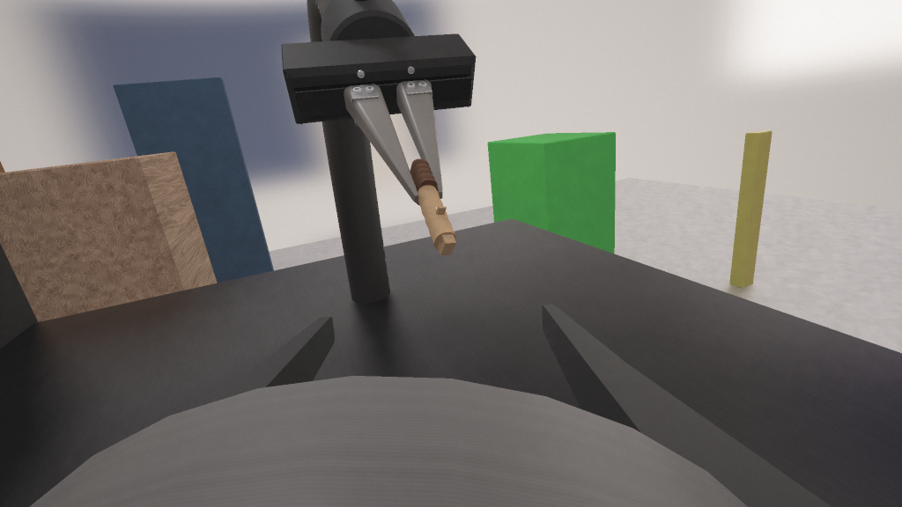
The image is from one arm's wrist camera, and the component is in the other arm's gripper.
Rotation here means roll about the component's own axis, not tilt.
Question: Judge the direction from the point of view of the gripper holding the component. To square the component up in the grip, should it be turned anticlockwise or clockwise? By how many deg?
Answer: Clockwise, 12.5 degrees
